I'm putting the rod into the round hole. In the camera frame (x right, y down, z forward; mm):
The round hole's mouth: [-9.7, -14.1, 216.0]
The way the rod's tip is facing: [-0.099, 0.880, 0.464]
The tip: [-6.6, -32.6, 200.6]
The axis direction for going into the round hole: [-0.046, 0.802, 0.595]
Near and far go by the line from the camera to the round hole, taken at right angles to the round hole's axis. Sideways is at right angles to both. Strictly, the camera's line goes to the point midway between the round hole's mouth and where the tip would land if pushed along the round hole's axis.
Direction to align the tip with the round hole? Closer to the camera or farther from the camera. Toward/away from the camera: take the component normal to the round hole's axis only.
farther
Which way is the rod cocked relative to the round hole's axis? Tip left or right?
left
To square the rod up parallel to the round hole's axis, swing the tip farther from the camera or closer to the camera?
farther
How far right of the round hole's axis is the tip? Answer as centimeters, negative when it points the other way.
0.19
